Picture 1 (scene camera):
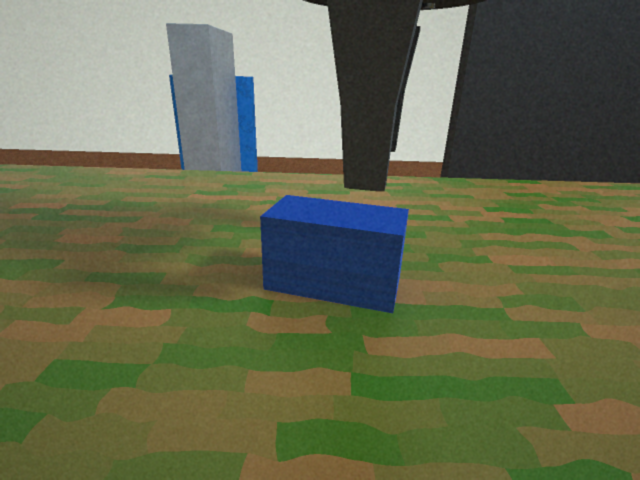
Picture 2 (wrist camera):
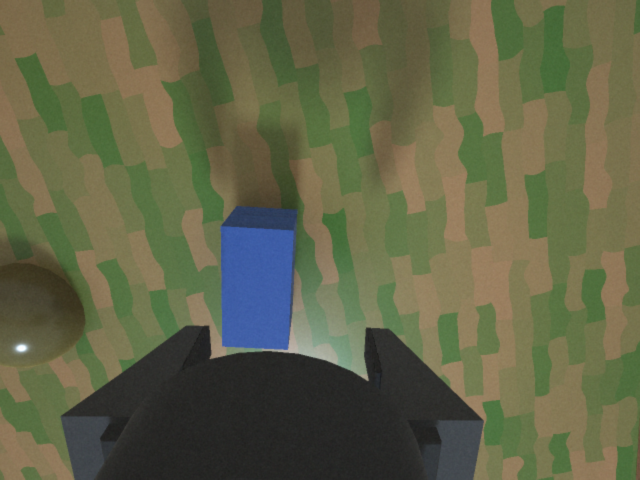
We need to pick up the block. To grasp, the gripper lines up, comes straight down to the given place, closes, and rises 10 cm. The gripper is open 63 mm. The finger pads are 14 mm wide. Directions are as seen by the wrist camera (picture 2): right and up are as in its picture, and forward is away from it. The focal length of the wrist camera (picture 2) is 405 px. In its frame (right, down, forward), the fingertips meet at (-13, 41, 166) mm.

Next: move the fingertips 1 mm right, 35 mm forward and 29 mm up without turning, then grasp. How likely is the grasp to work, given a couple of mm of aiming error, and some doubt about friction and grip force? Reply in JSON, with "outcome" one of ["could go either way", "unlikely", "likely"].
{"outcome": "could go either way"}
